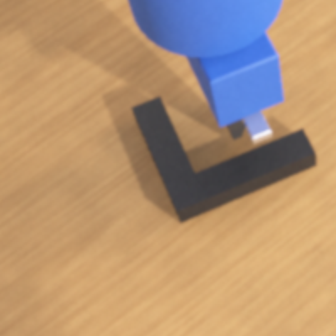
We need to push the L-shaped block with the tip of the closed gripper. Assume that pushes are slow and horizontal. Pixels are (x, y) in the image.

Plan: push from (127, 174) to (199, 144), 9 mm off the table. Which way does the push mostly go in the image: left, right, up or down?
right

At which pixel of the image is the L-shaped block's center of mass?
(210, 163)

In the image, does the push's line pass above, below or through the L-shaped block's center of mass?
Above it

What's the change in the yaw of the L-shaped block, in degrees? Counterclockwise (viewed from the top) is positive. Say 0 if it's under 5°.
-11
